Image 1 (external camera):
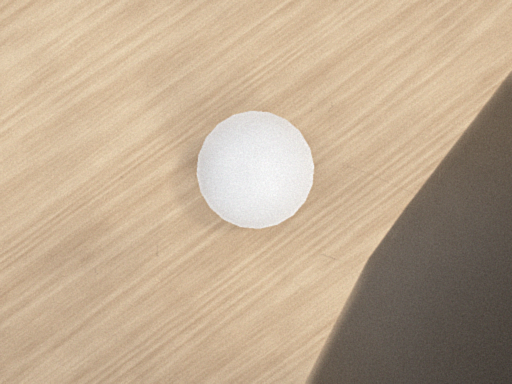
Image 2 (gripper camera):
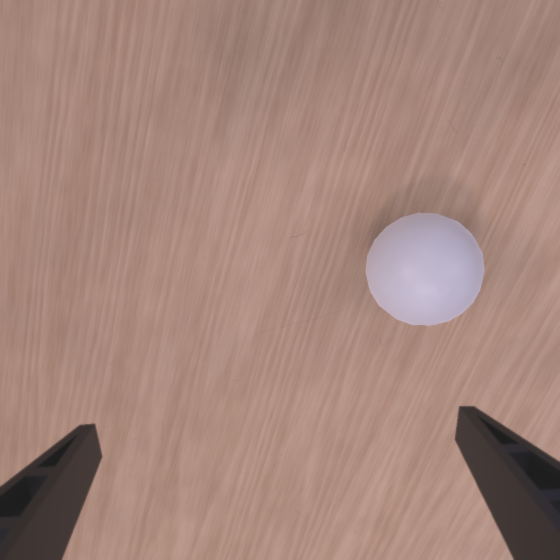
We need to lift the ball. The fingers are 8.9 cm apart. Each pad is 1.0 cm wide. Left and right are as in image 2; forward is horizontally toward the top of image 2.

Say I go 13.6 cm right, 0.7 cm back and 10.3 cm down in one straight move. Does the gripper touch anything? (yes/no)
yes
